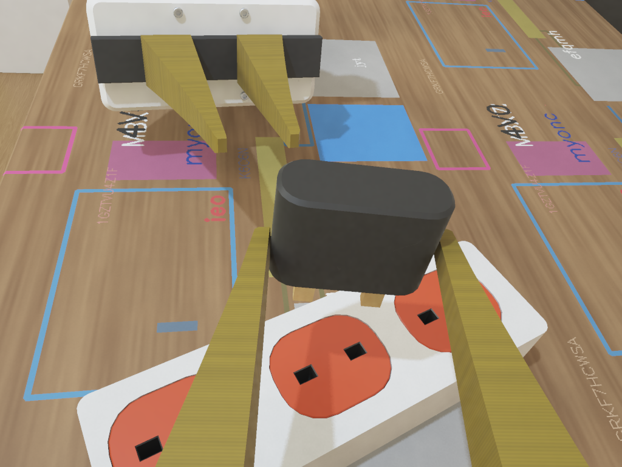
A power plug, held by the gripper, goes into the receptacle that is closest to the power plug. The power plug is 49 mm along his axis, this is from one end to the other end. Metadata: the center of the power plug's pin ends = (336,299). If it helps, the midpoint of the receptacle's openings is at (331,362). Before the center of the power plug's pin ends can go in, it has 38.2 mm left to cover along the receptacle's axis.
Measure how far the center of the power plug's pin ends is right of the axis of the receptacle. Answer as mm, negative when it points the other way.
-4.0
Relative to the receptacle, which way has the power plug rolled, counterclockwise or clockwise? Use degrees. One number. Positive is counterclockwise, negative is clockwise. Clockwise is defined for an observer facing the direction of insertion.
-30
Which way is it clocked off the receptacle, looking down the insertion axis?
Clockwise
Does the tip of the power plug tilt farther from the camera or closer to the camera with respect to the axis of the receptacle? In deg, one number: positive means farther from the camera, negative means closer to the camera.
-2
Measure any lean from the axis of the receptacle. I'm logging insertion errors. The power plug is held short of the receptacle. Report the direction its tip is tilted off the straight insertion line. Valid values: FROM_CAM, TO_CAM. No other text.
TO_CAM
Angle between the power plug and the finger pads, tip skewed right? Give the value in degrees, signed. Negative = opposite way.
-7
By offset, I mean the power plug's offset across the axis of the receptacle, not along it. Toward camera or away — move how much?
1.1 mm toward the camera.
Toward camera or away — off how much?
1.1 mm away from the camera.
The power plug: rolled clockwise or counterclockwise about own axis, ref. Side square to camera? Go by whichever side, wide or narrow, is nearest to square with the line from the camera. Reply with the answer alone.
Counterclockwise
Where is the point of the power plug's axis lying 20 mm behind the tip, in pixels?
(347,259)
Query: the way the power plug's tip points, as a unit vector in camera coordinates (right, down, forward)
[-0.12, 0.69, 0.72]
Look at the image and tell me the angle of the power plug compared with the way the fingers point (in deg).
90
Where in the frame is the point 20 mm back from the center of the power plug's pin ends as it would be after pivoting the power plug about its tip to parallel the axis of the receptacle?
(346,261)
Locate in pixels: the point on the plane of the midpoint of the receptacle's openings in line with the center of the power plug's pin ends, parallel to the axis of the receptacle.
(321,356)
